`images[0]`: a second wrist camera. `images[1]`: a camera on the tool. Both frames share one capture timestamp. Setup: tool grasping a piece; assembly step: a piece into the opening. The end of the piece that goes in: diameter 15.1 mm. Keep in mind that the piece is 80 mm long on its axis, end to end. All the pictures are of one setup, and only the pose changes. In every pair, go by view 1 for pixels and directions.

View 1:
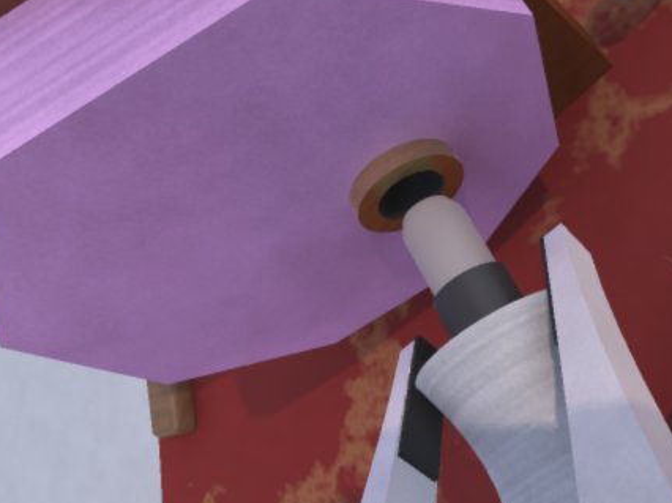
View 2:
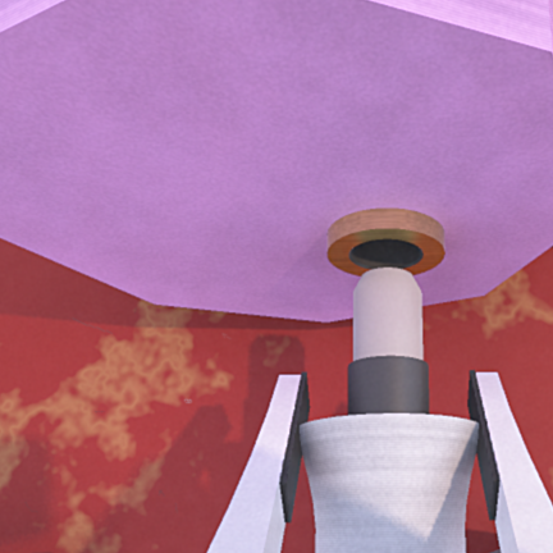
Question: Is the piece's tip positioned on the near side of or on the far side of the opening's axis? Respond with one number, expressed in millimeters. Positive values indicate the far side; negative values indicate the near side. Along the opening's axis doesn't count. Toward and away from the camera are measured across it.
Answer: 2
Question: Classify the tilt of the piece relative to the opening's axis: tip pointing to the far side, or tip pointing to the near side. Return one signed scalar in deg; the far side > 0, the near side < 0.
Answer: 0
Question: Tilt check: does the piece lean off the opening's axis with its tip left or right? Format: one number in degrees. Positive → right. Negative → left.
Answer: 0

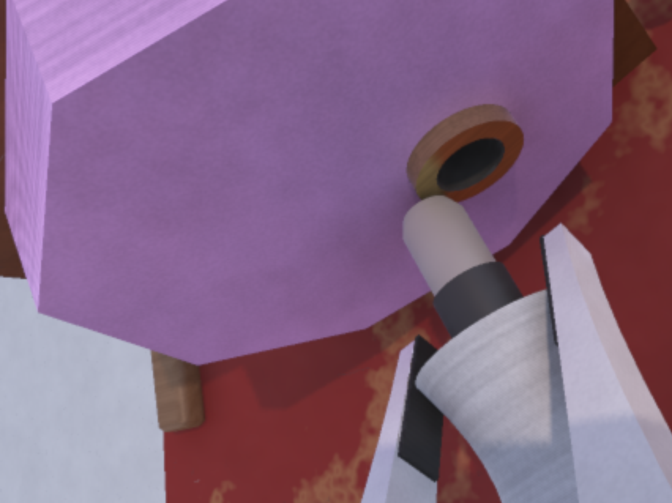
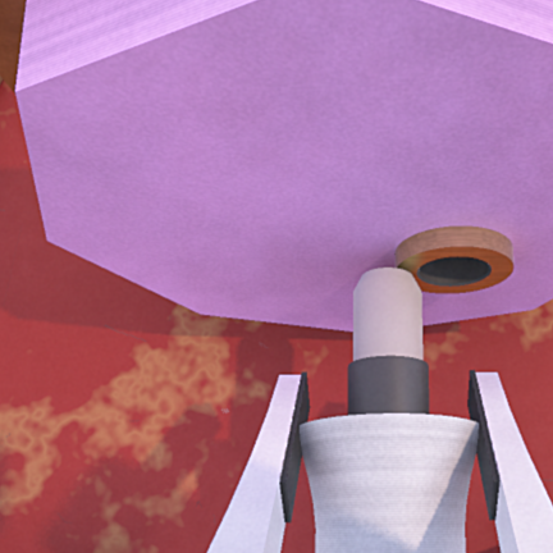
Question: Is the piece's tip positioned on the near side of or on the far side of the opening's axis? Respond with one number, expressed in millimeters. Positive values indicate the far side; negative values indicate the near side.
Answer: 6
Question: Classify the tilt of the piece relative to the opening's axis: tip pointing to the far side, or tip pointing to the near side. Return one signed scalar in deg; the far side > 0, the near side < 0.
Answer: 0
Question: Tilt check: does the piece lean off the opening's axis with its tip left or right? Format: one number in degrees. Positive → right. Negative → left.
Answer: 0

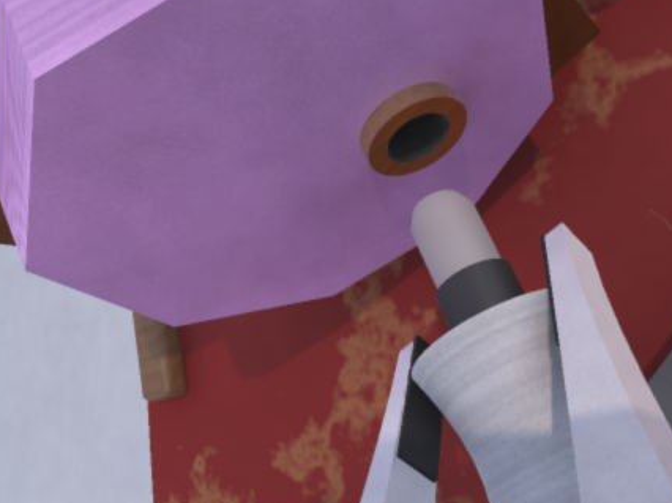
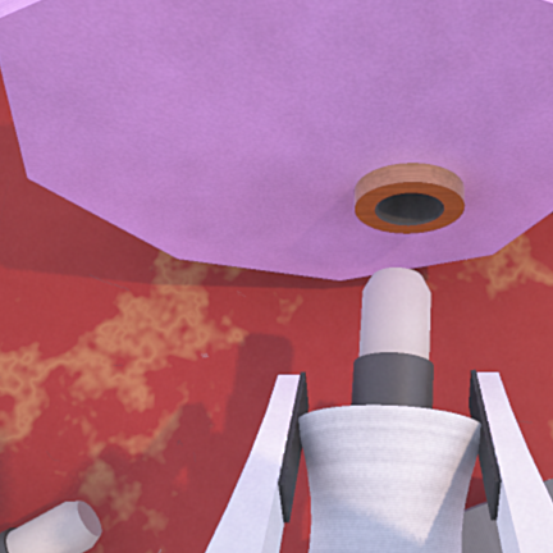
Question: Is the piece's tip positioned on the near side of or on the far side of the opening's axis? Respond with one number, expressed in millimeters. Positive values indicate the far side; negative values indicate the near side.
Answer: -3
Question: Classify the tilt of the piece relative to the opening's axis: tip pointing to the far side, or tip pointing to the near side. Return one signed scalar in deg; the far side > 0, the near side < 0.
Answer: 3
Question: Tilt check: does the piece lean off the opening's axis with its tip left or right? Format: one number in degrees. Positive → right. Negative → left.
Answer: 5

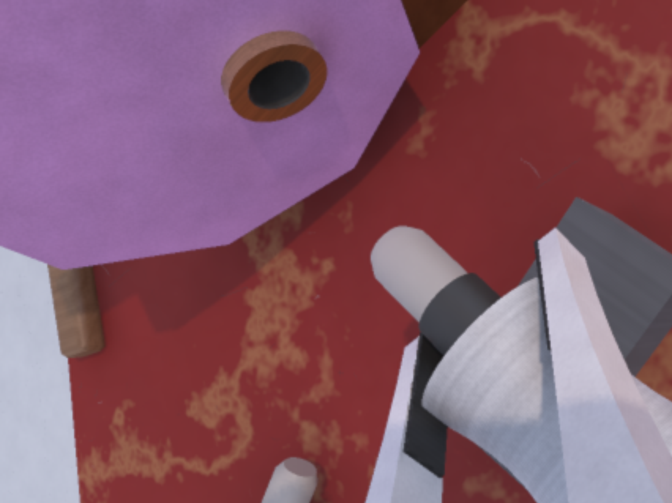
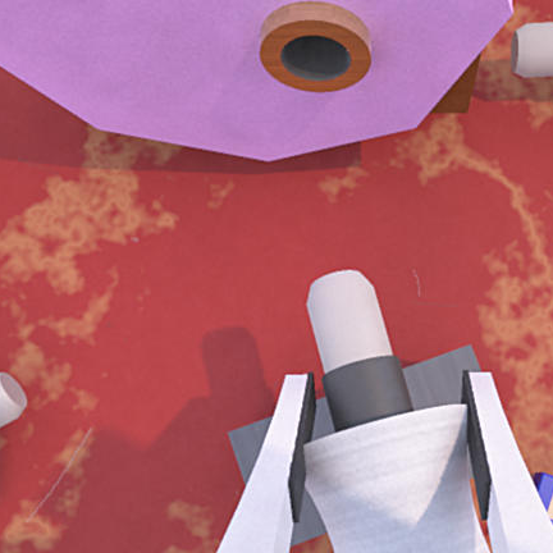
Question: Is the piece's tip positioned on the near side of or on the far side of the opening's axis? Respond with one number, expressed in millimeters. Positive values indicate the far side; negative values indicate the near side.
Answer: -4
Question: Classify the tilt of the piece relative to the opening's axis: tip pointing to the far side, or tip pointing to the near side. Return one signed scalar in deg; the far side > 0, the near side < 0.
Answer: 8
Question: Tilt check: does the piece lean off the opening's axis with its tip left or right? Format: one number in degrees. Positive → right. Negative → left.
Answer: -13

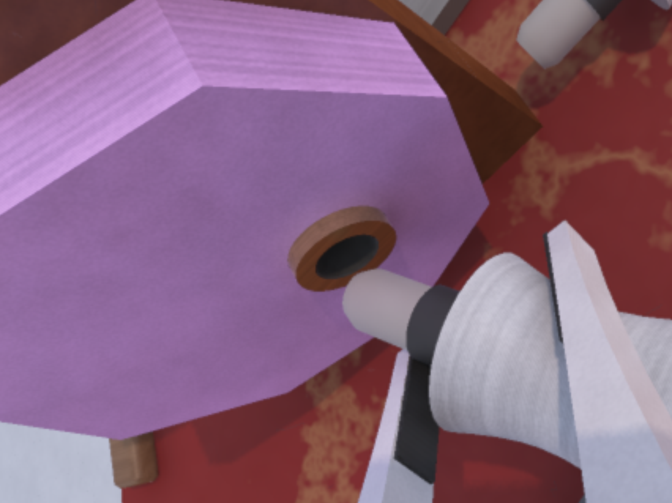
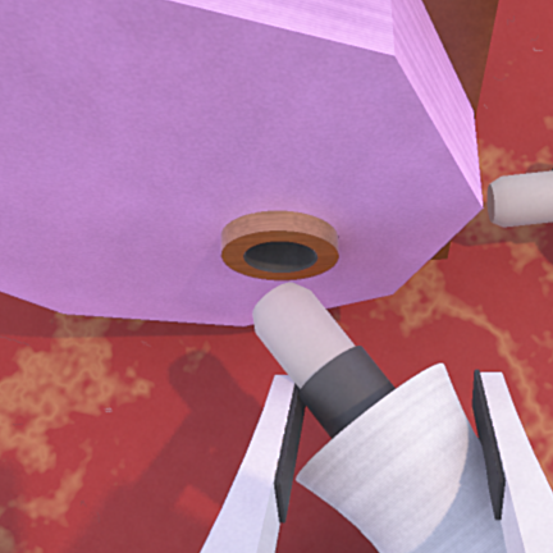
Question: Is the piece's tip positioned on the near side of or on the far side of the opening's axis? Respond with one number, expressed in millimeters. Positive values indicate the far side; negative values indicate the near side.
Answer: 0
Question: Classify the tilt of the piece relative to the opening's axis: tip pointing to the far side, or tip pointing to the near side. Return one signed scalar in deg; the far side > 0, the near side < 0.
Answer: 17
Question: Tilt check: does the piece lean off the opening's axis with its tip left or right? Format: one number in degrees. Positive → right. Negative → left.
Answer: -31

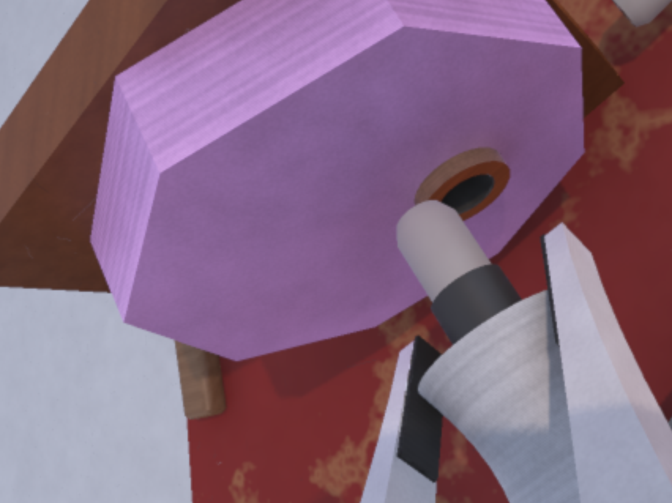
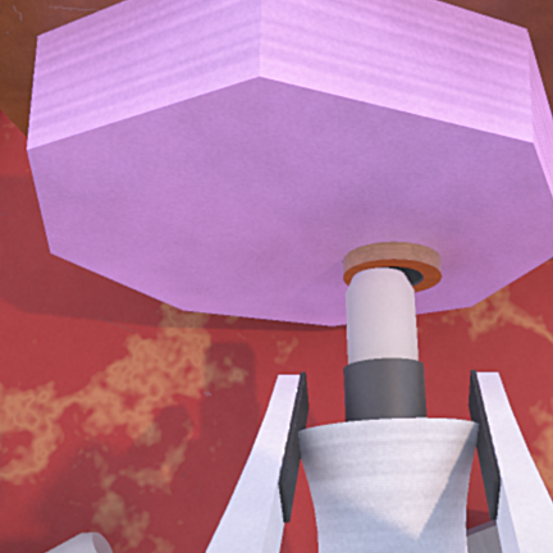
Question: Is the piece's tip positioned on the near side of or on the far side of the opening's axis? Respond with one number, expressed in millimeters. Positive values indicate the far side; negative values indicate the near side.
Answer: -24
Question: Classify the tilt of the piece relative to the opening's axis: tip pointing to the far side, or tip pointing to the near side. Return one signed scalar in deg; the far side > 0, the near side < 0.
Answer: 0
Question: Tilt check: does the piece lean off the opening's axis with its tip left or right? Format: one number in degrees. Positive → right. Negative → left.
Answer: -2
